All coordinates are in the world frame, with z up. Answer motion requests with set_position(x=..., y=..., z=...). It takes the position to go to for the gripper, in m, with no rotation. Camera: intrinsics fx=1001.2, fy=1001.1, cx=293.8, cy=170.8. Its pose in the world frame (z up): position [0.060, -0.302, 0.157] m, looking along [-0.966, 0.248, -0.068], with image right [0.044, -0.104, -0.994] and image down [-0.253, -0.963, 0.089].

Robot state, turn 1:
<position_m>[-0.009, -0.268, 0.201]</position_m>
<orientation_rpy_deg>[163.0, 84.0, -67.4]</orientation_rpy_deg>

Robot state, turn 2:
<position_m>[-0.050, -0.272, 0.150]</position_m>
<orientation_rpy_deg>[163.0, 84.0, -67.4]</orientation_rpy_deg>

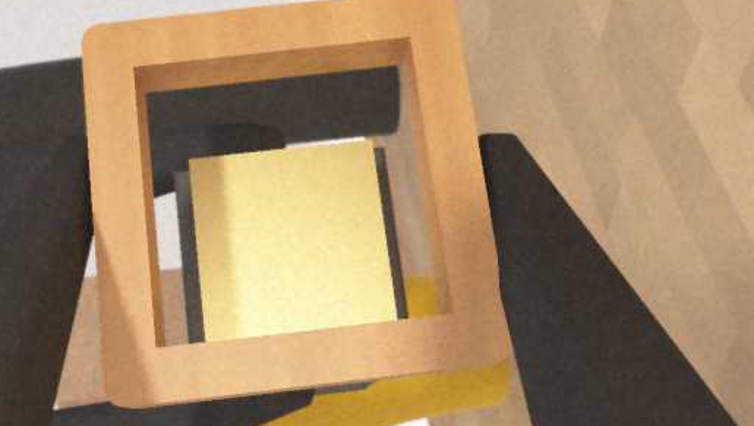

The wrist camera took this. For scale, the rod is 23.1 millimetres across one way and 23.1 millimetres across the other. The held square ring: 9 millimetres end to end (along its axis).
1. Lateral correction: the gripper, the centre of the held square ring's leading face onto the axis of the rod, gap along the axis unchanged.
set_position(x=-0.050, y=-0.274, z=0.150)
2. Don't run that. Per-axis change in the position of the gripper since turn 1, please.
[-0.041, -0.004, -0.051]
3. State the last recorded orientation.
[163.0, 84.0, -67.4]
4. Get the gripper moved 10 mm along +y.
set_position(x=-0.050, y=-0.262, z=0.150)
